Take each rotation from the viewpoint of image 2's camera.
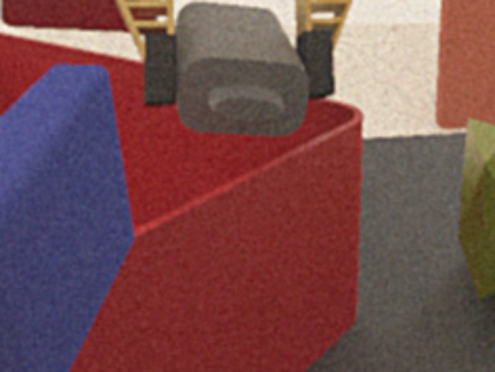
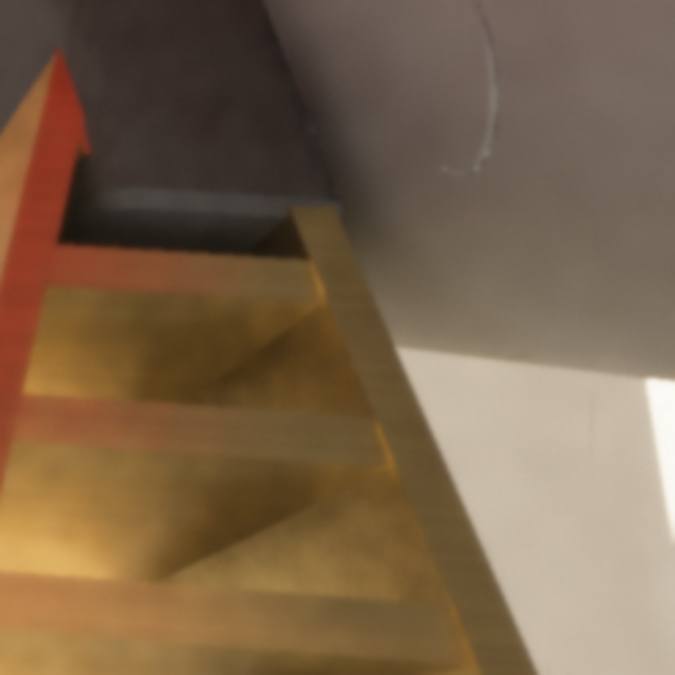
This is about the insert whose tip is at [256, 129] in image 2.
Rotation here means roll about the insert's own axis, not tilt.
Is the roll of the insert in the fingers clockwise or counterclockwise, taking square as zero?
Counterclockwise

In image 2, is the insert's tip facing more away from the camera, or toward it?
Away
